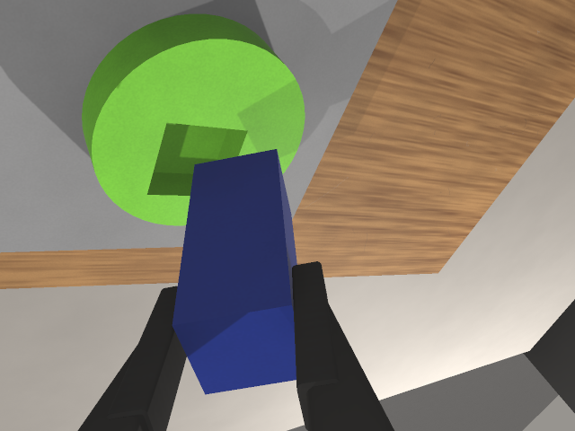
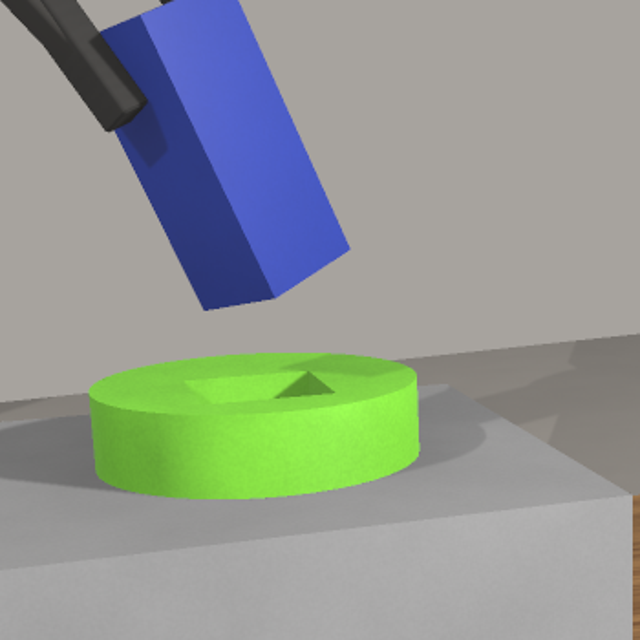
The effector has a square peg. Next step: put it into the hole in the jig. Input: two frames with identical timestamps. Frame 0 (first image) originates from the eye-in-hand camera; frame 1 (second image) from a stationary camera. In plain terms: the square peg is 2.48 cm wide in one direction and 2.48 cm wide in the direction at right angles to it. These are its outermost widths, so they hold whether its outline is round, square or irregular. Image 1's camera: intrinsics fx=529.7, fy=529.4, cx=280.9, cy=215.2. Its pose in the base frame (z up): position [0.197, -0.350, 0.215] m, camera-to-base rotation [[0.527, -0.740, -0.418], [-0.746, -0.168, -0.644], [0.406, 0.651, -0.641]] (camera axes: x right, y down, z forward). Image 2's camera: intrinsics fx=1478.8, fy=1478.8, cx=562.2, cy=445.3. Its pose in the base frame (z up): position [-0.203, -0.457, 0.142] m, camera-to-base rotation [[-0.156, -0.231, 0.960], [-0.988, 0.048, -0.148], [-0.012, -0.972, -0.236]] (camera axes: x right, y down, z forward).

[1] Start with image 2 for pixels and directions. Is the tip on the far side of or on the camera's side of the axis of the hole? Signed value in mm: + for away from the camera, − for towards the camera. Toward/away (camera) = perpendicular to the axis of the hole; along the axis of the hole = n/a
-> 7
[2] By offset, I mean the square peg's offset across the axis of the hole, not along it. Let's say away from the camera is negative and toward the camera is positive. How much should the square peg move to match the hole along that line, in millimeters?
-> +7 mm
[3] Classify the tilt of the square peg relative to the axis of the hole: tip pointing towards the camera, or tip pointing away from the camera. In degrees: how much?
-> Away, 5 degrees
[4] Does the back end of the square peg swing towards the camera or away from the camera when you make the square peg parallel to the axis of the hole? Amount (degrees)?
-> Away, 5 degrees
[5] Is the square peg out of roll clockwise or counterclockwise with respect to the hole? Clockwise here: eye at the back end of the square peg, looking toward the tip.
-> Counterclockwise
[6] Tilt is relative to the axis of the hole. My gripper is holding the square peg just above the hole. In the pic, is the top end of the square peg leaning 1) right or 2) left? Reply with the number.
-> 2
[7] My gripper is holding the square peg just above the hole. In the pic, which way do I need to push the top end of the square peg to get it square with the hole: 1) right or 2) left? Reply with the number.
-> 1
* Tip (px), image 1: (244, 190)
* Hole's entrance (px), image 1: (197, 162)
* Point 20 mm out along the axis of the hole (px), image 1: (217, 200)
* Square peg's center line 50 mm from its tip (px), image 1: (245, 312)
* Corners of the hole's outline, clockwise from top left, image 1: (166, 122), (247, 130), (223, 196), (147, 194)
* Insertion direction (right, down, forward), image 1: [-0.41, -0.65, 0.64]
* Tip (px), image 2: (277, 280)
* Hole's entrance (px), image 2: (258, 386)
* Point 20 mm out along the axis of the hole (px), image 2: (252, 296)
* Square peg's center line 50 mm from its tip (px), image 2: (175, 64)
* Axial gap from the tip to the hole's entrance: 22 mm
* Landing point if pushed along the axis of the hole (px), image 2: (283, 379)
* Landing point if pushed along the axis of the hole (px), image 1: (220, 149)
